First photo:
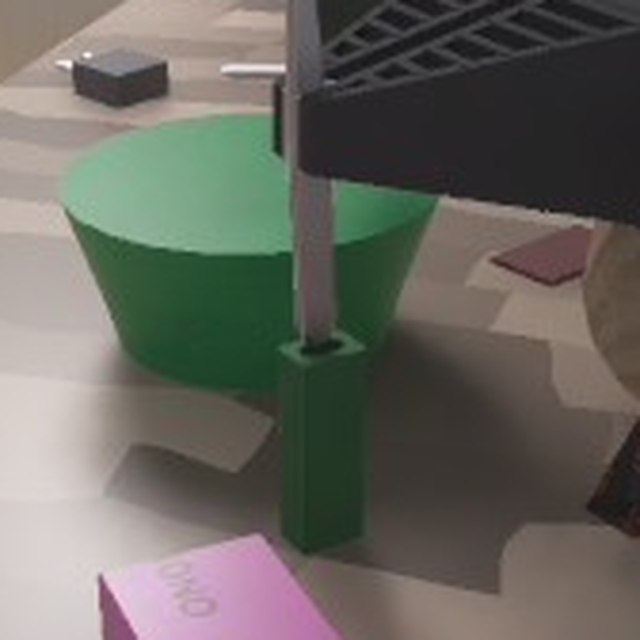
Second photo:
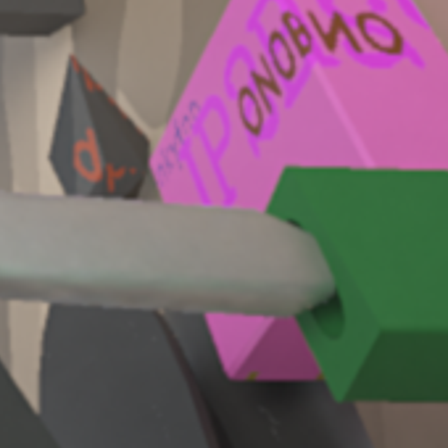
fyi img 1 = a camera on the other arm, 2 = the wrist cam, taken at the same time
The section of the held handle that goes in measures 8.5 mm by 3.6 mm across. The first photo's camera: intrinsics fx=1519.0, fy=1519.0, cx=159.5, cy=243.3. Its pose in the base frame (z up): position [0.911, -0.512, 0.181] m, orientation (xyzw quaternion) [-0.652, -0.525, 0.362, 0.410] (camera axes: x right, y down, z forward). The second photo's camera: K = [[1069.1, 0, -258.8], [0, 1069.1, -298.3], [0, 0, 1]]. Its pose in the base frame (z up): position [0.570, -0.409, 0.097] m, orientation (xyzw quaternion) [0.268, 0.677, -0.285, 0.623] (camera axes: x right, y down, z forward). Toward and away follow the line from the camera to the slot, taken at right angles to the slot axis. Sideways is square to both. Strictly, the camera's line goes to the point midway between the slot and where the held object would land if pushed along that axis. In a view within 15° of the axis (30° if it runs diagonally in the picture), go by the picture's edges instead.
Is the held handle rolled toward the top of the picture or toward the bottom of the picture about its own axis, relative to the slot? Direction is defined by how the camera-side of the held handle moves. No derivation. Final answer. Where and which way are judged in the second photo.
down
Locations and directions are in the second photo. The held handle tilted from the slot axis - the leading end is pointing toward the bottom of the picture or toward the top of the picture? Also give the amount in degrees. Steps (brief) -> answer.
Leading end at (318, 264)
20 mm back along its center line: (69, 248)
If it were straight, that would be at (73, 259)
The difference has a component of 11.5 px toward the top of the picture
At about 14.32 px/mm, that's 11.5 / 14.32 = 0.8 mm
Its tail end leans asin(0.8 / 20) = 2° that way, so its leading end points toward the bottom of the picture
So: 2 degrees down
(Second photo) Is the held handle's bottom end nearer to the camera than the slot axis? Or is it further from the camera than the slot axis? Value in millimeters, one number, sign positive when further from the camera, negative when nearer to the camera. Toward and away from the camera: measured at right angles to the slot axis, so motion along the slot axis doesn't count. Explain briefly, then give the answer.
The second photo: leading end at (318, 264), slot at (310, 277)
The first photo: leading end at (317, 341), slot at (321, 347)
Let g be the gap along the axis, d the offset away from the second photo's camera, and s the offset downward in the second photo
s ≈ -0.9 mm
In the second photo it looks -0.8 mm out along the axis: 0.87 g + 0.49 d = -0.8
In the first photo it looks 1.2 mm out along the axis: 0.89 g - 0.46 d - 0.02 s = 1.2
Solving: g = 0.3 mm, d = -2.1 mm
So: -2.1
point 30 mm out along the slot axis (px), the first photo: (322, 204)
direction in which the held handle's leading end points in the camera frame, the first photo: [0.09, 0.90, 0.42]
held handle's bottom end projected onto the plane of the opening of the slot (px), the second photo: (322, 264)
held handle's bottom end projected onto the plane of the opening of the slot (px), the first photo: (317, 342)
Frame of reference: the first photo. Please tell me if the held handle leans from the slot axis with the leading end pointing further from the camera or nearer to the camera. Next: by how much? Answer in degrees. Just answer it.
2 degrees further
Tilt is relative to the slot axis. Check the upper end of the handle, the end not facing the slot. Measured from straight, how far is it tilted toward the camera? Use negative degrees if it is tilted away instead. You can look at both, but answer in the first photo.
2°
